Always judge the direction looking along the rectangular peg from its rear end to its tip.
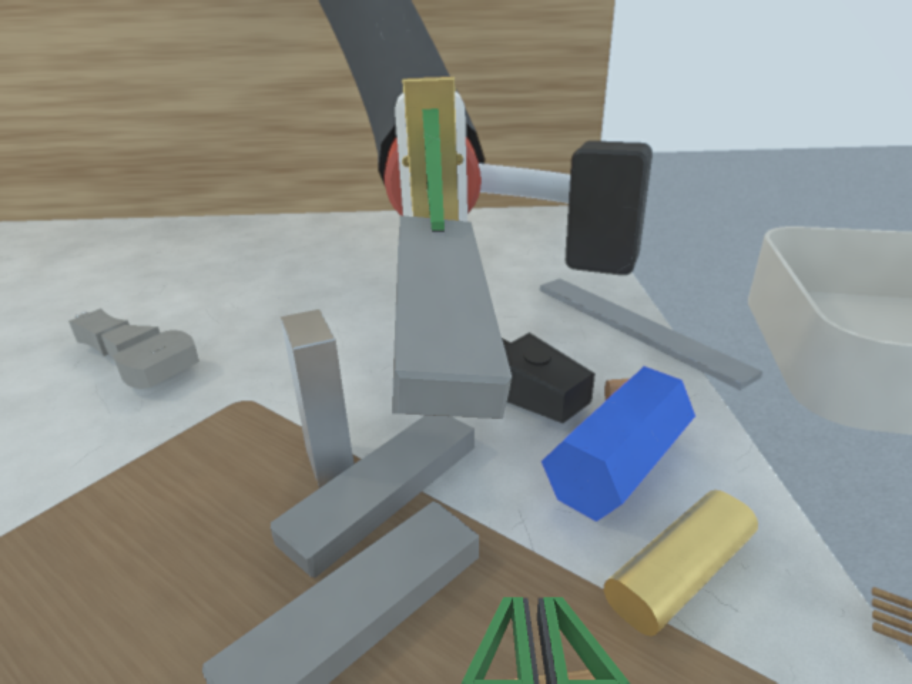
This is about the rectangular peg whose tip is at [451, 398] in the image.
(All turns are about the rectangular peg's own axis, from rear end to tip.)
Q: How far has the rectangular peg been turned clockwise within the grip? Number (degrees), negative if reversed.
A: -9
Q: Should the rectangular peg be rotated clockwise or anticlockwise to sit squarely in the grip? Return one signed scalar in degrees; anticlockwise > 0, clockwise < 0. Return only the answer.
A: -9
